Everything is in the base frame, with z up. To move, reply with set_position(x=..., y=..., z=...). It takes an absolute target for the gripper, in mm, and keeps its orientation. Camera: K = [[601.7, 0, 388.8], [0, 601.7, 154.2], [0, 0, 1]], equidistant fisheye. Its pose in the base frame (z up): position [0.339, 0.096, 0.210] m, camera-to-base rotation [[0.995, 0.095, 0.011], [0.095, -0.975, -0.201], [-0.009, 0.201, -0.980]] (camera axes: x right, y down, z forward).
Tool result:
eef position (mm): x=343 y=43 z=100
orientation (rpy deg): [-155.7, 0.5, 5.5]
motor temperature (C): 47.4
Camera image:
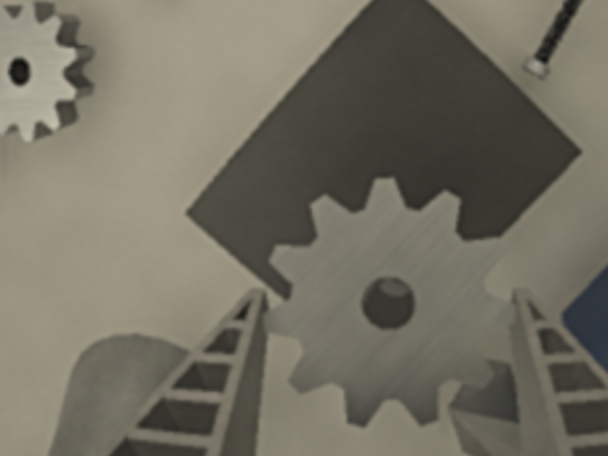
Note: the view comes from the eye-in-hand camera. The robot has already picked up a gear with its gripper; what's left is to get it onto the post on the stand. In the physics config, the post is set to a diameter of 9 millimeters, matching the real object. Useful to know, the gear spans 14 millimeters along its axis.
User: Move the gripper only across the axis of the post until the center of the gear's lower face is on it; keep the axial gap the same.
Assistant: set_position(x=344, y=44, z=100)
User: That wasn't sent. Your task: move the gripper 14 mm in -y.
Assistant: set_position(x=343, y=29, z=100)
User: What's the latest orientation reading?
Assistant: [-155.7, 0.5, 5.5]
